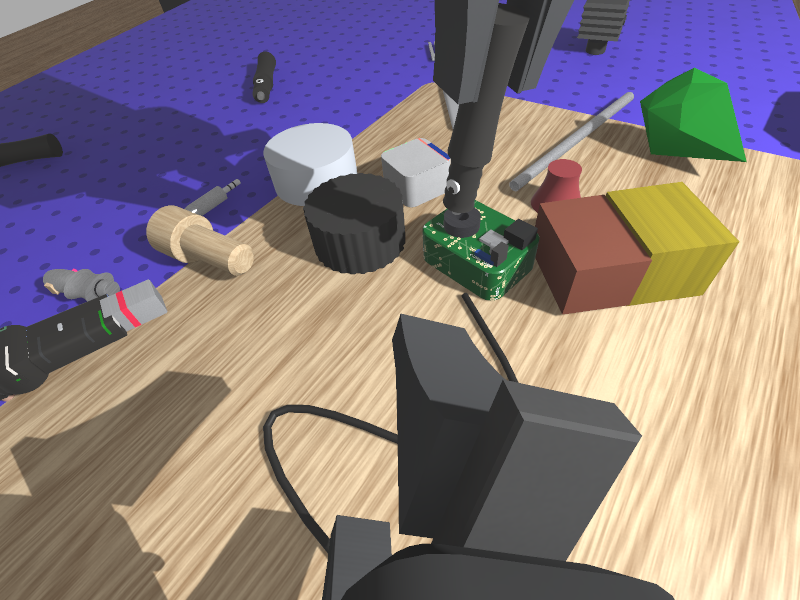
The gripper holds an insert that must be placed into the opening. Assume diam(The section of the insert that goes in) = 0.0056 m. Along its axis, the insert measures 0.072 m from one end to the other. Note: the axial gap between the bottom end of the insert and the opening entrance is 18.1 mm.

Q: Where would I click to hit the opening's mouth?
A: [462, 216]
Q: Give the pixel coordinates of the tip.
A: [456, 211]
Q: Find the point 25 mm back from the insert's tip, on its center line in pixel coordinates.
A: [468, 159]
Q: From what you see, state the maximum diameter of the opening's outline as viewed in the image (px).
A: 14
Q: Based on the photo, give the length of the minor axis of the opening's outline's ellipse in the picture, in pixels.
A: 9
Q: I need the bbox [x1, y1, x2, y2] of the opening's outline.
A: [455, 211, 469, 220]
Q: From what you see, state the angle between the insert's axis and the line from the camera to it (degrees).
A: 50
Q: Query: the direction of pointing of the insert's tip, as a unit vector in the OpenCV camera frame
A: [-0.07, 0.61, 0.79]
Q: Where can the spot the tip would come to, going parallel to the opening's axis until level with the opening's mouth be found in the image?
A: [455, 244]
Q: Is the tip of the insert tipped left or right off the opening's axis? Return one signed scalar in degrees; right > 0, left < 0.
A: -8
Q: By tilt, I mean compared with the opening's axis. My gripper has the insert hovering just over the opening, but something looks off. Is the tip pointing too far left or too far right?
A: Too far left.
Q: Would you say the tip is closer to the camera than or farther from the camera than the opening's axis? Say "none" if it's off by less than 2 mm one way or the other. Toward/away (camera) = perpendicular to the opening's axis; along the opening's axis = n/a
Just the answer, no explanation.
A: Closer
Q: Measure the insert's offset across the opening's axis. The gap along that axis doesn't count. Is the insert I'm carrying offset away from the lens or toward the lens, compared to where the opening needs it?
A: It's offset toward the lens.
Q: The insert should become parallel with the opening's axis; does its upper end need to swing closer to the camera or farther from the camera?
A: Farther
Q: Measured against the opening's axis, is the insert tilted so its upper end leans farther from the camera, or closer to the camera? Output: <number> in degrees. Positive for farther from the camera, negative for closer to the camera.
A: -2
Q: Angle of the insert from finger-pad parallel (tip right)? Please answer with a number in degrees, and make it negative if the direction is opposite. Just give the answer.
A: 0
